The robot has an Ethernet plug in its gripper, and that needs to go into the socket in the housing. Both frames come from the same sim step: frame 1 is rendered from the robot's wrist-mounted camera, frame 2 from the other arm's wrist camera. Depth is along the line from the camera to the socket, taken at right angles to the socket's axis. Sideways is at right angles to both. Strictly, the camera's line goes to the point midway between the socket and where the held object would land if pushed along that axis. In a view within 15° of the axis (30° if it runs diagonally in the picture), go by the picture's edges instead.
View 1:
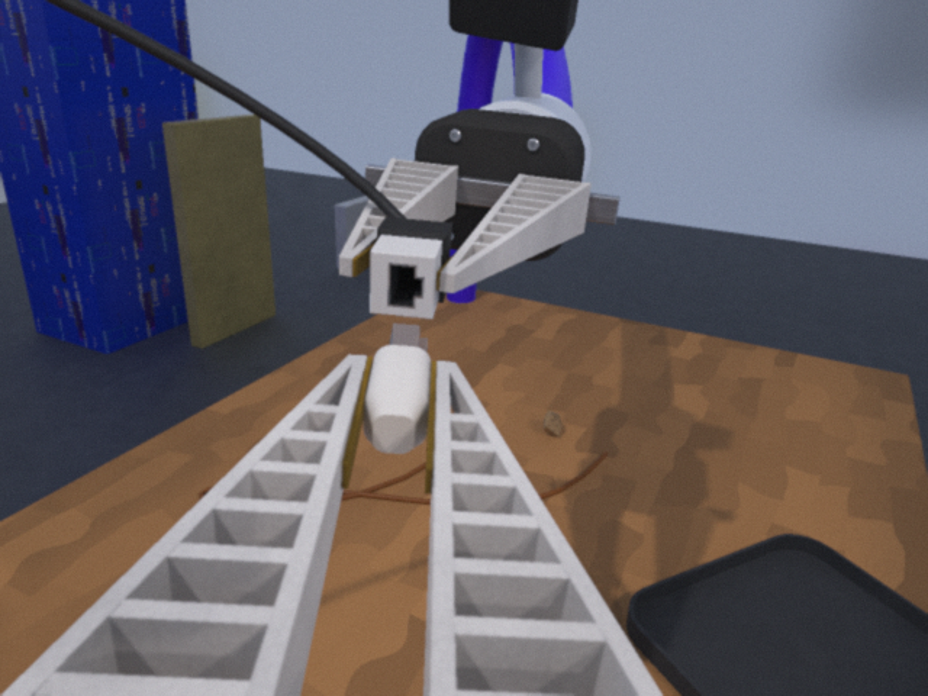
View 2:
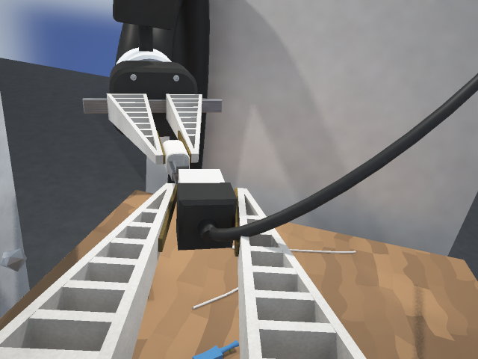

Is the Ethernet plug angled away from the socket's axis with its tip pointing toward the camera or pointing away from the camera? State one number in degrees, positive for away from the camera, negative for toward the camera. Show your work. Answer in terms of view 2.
Tip at [182, 176]
30 mm back along its center line: [174, 154]
If it were straight, that would be at [179, 155]
The difference has a component of 1.4 px toward the camera
At about 1.59 px/mm, that's 1.4 / 1.59 = 0.9 mm
Its back end leans asin(0.9 / 30) = 2° that way, so its tip points away from the camera
Answer: +2
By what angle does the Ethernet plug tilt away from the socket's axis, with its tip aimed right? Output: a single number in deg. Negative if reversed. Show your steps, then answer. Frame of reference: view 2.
Tip at [182, 176]
30 mm back along its center line: [174, 154]
If it were straight, that would be at [179, 155]
The difference has a component of 4.9 px left
At about 1.72 px/mm, that's 4.9 / 1.72 = 2.8 mm
Its back end leans asin(2.8 / 30) = 5° that way, so its tip points right
Answer: +5
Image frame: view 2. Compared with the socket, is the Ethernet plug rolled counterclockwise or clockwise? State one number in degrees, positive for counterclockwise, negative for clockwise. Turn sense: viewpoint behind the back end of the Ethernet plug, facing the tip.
-1
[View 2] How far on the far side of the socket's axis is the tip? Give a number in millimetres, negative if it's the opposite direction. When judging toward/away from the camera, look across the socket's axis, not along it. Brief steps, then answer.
View 2: tip at [182, 176], socket at [198, 187]
View 1: tip at [405, 345], socket at [401, 286]
Let g be the gap along the axis, d the offset away from view 2's camera, and s the offset to the right in view 2
s ≈ -6.3 mm
In view 2 it looks 7.6 mm out along the axis: 0.45 g - 0.89 d - 0.04 s = 7.6
In view 1 it looks 13.0 mm out along the axis: 0.37 g + 0.92 d + 0.15 s = 13.0
Solving: g = 25.8 mm, d = 4.8 mm
Answer: +4.8
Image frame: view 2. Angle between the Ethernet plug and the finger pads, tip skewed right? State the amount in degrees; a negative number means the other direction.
0
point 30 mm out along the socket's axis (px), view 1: [382, 328]
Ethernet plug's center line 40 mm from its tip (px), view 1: [394, 429]
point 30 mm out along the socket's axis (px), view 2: [192, 162]
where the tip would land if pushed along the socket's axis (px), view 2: [186, 199]
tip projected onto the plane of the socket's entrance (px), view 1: [419, 307]
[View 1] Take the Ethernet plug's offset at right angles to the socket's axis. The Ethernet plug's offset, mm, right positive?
6.8 mm
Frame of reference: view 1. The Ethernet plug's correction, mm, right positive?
-6.8 mm
